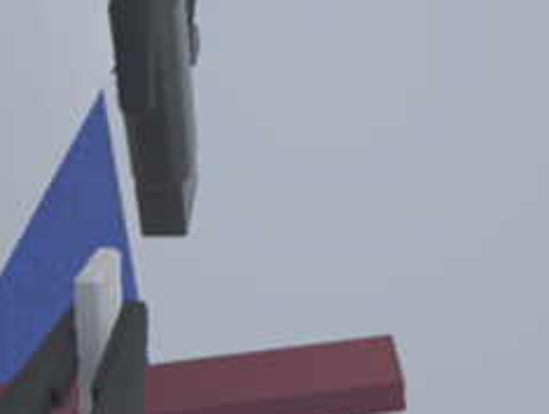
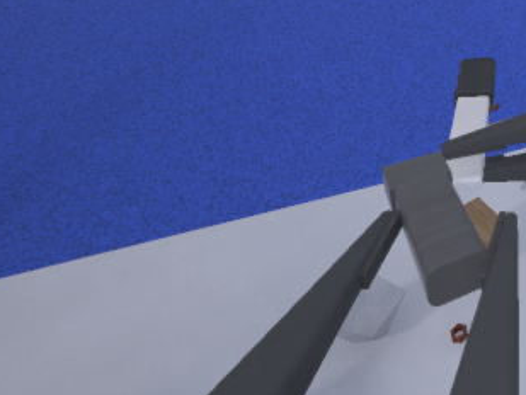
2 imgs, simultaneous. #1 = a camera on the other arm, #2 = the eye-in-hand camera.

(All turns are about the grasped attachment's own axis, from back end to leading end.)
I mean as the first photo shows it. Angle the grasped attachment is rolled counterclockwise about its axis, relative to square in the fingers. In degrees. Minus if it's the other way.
0

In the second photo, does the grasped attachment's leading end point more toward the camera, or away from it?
Away
